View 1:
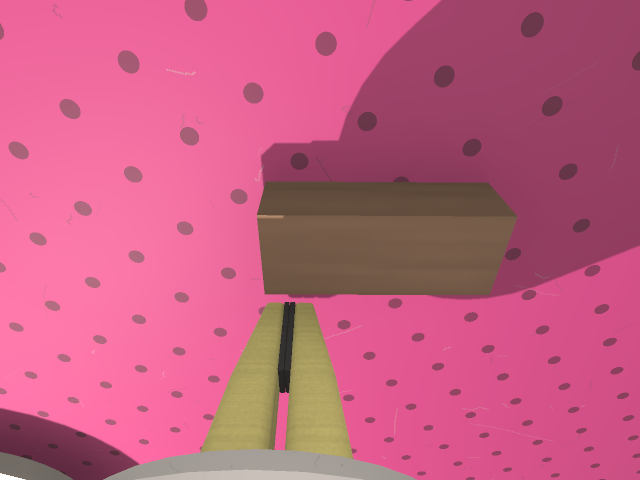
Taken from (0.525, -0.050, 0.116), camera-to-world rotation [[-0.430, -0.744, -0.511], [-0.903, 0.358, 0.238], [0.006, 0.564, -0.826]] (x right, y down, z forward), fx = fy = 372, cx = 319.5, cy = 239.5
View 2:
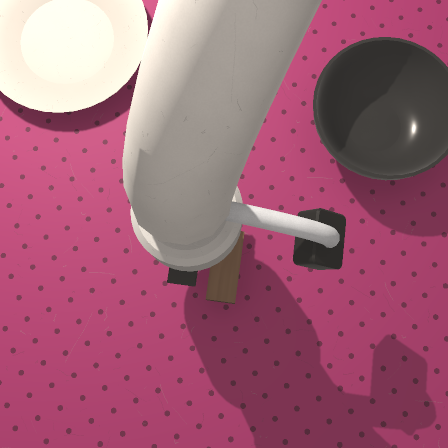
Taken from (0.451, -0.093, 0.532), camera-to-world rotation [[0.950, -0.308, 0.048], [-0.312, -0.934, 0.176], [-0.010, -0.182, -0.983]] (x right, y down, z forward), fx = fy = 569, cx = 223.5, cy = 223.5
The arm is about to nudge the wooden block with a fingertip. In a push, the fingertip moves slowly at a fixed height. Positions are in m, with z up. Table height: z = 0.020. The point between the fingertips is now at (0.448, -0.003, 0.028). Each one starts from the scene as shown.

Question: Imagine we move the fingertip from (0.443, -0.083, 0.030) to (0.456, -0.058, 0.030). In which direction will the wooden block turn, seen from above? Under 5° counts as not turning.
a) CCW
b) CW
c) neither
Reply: c

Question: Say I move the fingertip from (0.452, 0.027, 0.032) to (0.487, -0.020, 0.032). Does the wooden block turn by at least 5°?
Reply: Yes

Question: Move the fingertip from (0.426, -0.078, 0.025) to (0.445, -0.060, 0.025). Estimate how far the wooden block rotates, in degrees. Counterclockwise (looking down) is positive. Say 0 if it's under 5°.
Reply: 0

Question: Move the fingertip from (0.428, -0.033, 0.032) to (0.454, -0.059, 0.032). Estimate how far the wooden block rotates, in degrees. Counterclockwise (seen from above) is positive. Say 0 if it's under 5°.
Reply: 28

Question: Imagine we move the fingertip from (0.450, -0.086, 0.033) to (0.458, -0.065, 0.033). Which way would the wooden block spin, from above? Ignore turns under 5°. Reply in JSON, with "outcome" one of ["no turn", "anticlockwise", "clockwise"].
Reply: {"outcome": "no turn"}

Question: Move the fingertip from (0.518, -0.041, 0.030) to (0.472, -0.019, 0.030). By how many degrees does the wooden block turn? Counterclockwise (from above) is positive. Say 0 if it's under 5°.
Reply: 31

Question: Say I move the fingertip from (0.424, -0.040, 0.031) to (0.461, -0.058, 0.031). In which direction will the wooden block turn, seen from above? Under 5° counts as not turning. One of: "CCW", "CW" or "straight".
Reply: CCW

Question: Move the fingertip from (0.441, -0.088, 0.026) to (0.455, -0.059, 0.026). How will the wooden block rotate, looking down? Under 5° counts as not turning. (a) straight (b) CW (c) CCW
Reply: a

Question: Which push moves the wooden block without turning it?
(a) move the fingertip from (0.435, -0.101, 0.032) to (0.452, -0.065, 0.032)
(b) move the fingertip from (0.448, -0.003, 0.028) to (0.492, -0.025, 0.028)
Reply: (a)

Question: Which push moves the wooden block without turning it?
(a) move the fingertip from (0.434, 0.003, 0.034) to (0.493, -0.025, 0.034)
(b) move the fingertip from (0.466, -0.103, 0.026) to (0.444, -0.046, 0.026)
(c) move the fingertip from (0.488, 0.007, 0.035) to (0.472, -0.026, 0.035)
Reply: (c)
